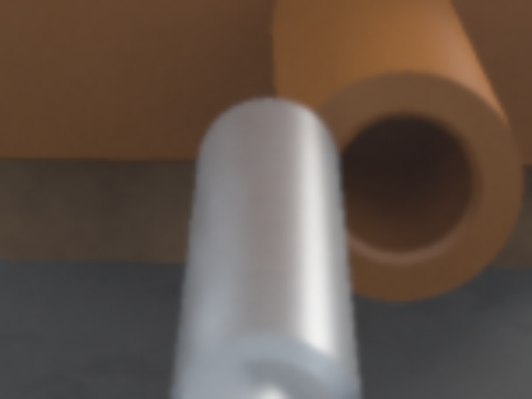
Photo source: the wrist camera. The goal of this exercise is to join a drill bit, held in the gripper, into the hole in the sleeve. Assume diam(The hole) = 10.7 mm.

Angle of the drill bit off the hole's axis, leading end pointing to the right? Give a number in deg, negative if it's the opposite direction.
1

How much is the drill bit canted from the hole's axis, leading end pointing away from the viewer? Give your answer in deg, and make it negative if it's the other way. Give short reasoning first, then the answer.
If it were straight, the drill bit would be seen about 17° from end-on
It's seen about 18° from end-on
Its tail end leans 18 - 17 = 1° away from the viewer, so its leading end points toward the viewer
=> -1

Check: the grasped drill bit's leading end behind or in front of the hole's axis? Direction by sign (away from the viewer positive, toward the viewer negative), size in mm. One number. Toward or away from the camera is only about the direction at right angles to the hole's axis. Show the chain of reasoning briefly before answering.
Leading end at (267, 161), hole at (402, 188)
Gap along the axis ≈ 0.3 mm
Pushed straight in, it lands at (267, 160)
Its miss has a component of 49.3 px toward the viewer
Scale that way ≈ 12.91 px/mm
Offset = 49.3 / 12.91 = 3.8 mm
=> -3.8
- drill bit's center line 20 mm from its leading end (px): (266, 260)
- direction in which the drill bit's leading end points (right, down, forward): [0.02, -0.43, 0.90]
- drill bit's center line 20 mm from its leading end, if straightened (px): (272, 252)
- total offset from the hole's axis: 10.3 mm
